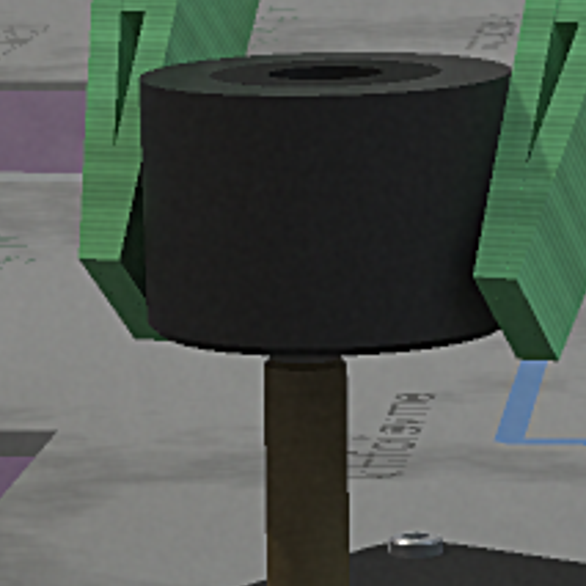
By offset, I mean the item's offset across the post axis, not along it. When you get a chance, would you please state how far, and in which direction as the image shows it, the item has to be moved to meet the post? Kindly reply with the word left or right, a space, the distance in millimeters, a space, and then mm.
left 2.2 mm

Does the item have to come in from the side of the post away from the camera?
No

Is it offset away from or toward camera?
Toward

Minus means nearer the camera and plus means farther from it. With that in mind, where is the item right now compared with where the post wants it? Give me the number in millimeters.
-6.0 mm
